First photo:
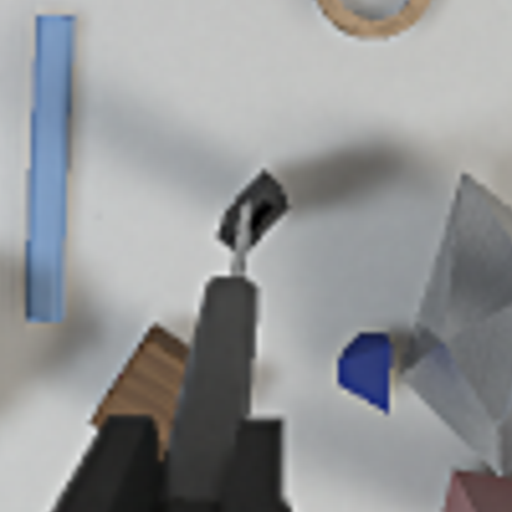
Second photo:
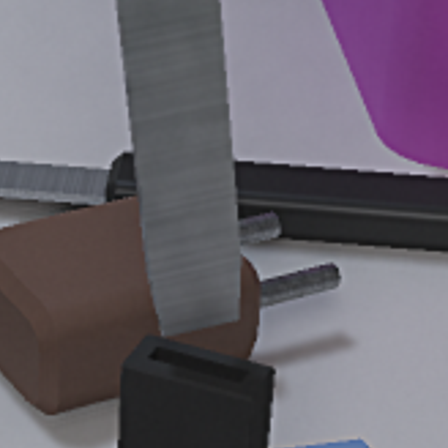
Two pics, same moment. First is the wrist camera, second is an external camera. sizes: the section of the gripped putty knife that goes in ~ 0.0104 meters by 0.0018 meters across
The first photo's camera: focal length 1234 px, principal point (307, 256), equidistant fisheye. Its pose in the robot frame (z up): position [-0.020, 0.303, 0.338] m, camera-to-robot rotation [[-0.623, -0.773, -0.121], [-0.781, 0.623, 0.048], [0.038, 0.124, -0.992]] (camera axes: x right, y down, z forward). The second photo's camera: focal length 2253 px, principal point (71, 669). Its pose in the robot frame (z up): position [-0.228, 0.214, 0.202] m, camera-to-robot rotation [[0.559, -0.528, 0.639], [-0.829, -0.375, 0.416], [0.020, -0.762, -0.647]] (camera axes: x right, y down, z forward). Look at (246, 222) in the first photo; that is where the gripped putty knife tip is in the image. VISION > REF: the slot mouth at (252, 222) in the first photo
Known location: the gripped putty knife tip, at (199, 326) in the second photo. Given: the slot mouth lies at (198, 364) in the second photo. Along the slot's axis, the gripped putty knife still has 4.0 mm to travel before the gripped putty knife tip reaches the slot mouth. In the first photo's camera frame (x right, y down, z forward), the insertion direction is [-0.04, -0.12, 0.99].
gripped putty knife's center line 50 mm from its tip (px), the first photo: (235, 286)
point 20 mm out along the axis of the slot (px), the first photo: (252, 231)
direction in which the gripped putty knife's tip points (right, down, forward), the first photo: [-0.01, -0.26, 0.97]
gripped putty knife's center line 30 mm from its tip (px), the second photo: (175, 81)
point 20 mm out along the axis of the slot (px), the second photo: (209, 206)
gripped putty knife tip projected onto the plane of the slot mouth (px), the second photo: (197, 357)
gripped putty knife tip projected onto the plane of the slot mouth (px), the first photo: (246, 220)

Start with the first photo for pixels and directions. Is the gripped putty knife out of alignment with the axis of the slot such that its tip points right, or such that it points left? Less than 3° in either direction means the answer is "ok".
ok

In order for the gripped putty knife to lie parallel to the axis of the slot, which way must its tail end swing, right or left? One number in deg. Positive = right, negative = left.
2

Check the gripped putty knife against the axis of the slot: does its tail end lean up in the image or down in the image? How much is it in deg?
down, 8°

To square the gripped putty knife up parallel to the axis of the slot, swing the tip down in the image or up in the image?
down

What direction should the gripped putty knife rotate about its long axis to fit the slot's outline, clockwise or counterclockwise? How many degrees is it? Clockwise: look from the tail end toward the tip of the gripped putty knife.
clockwise, 38°

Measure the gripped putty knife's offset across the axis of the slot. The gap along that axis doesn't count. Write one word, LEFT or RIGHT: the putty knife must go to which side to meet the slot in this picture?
RIGHT

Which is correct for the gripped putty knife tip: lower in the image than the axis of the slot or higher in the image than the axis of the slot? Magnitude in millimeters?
higher, 0.4 mm

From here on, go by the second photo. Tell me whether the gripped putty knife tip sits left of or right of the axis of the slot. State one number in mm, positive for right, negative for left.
-0.1

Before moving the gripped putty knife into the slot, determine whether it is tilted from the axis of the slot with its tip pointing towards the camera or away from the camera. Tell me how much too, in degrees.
away, 1°
